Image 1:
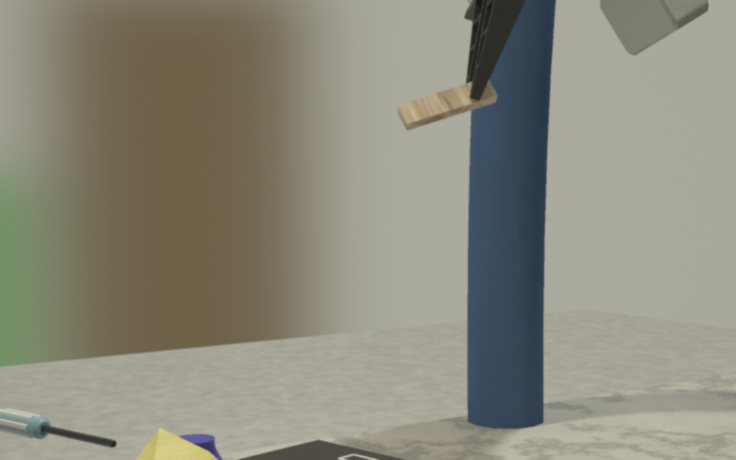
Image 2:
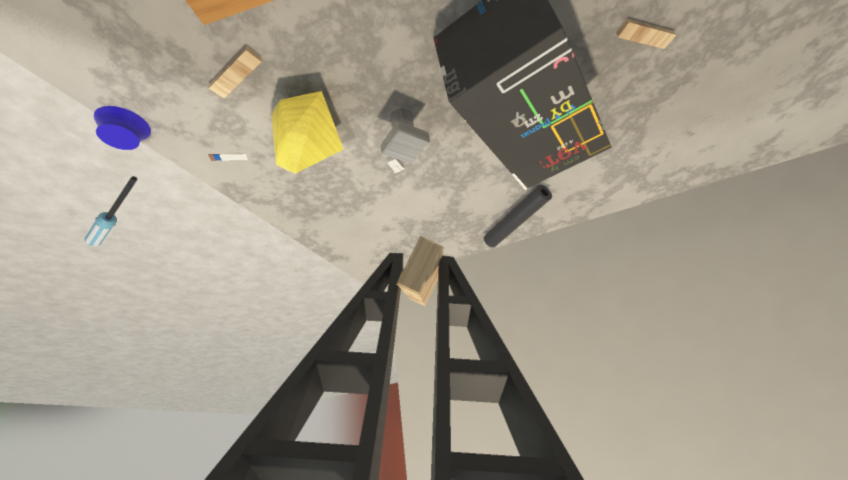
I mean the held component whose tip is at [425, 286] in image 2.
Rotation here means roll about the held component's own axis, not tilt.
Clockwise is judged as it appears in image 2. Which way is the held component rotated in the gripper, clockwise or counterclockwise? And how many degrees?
22° clockwise

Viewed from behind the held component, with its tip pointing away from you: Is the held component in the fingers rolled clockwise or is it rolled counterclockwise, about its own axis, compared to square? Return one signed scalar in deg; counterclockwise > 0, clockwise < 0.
-22

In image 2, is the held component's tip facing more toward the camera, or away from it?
Away
